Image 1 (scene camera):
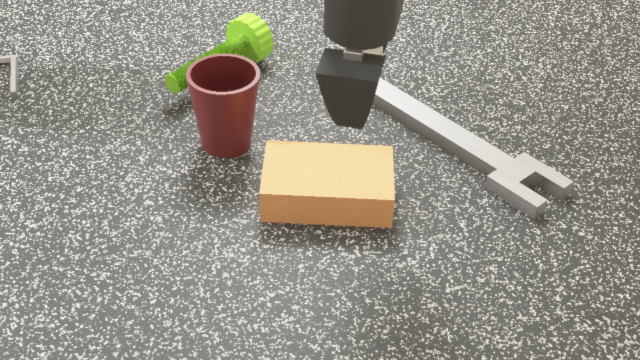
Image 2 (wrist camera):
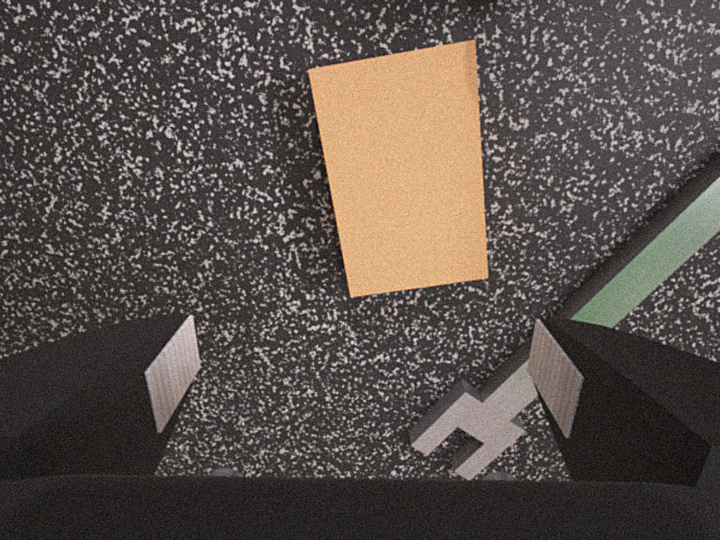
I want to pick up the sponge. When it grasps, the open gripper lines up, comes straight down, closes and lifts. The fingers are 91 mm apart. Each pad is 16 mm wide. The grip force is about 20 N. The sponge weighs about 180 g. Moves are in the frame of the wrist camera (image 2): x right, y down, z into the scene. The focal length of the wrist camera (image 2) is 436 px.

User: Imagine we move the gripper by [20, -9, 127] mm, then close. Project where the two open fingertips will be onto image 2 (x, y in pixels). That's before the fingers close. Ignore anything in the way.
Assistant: [316, 288] and [478, 290]

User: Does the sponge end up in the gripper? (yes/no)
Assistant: no

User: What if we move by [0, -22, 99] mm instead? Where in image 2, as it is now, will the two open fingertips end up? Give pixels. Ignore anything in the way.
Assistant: [270, 264] and [452, 266]

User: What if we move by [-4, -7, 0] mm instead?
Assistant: [182, 316] and [516, 320]

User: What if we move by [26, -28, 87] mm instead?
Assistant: [321, 251] and [513, 252]

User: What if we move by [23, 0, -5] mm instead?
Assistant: [276, 344] and [626, 348]

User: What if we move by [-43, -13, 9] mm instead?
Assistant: [61, 291] and [370, 294]

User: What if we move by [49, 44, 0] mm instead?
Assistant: [377, 503] and [713, 508]

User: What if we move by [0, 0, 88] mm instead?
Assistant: [266, 310] and [458, 313]

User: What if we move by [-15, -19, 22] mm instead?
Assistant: [177, 271] and [458, 274]
